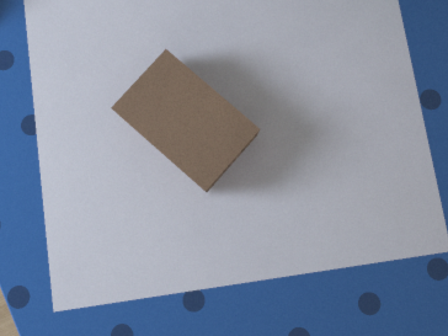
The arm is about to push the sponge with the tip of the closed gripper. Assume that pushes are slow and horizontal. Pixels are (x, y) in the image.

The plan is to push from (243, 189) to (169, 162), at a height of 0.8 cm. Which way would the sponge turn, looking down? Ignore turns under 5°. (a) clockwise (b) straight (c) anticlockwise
a
